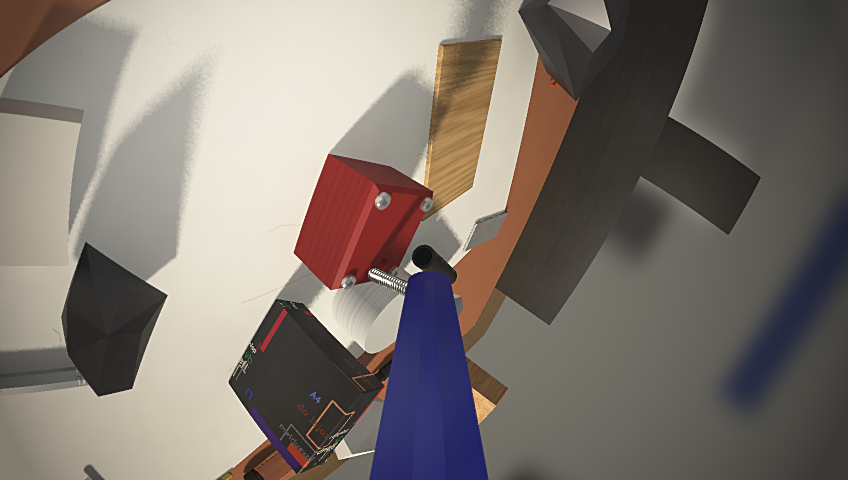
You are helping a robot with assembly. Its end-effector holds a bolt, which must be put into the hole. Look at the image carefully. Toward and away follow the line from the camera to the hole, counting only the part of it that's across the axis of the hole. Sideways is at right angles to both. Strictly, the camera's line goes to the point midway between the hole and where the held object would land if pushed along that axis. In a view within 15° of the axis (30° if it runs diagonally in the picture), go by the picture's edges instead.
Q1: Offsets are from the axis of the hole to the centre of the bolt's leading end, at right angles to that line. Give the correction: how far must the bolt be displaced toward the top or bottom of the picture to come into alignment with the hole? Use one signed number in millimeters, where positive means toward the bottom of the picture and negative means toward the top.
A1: -5.1 mm

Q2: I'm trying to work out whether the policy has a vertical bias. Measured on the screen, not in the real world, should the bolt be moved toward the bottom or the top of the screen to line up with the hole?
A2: Top

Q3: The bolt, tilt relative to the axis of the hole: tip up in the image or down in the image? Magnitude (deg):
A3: 11.8° down

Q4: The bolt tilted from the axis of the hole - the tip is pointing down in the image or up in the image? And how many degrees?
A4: 11.8° down

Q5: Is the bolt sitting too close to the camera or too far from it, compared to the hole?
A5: Too close

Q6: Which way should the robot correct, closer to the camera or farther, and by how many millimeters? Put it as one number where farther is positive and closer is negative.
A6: +6.4 mm

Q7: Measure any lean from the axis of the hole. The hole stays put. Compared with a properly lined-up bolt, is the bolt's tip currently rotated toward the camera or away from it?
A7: The tip is rotated 15.1° away from the camera.

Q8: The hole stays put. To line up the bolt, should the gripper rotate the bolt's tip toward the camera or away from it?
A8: Rotate the tip 15.1° toward the camera.

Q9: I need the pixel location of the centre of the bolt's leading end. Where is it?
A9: [372, 273]

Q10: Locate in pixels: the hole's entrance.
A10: [381, 266]

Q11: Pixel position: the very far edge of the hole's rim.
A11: [384, 268]

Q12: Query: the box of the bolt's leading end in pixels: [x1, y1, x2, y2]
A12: [367, 267, 377, 280]

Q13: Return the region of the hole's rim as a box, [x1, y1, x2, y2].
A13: [375, 259, 387, 272]

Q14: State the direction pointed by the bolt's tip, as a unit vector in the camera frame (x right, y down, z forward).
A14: [-0.77, -0.24, 0.59]

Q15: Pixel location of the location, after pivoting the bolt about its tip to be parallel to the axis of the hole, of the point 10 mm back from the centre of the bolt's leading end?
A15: [388, 287]

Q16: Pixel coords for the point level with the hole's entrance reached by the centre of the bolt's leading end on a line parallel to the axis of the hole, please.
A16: [368, 270]
